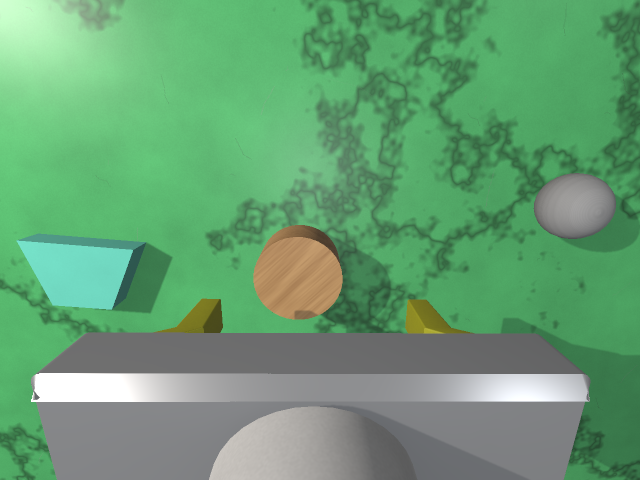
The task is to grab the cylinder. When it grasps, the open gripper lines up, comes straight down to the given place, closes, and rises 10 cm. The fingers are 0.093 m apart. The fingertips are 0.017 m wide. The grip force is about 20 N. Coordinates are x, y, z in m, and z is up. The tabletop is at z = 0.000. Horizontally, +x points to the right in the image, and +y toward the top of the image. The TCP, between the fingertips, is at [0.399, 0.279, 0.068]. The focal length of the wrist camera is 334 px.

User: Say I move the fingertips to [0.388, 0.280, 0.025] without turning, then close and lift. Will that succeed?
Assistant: Yes.

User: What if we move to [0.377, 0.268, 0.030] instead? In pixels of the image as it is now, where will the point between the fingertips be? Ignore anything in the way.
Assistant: [280, 300]

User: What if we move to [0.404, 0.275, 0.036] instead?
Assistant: [323, 295]

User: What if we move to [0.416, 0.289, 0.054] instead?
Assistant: [347, 283]

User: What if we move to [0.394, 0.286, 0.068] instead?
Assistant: [304, 302]
